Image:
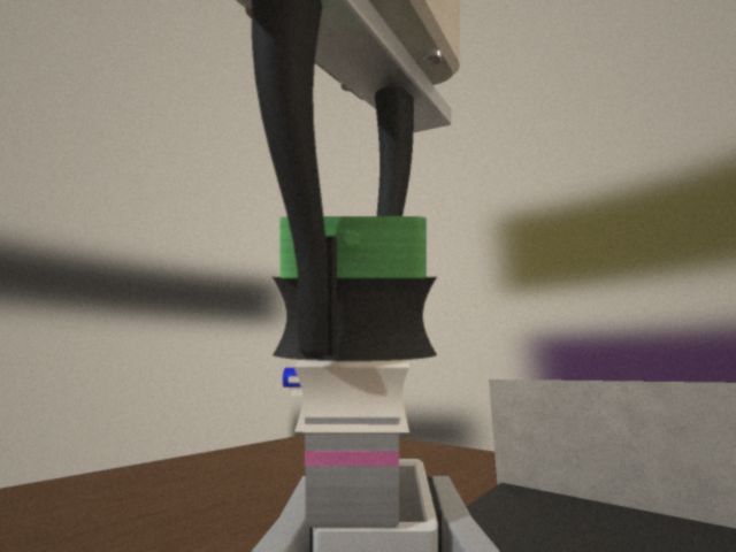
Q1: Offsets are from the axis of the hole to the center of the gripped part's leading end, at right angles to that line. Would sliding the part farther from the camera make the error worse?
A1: No
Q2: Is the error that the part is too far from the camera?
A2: No
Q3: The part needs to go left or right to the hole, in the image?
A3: Right
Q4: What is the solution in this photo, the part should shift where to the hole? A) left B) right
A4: B
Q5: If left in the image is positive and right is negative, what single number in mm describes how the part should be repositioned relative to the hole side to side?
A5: -5.2 mm
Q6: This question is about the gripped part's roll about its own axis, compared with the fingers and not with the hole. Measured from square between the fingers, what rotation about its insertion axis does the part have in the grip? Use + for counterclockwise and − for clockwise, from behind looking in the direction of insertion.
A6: 30°
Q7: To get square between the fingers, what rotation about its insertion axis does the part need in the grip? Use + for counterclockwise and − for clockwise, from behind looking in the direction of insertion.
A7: -30°
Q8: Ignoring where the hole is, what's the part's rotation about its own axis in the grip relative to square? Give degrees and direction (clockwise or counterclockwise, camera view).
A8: 30° counterclockwise
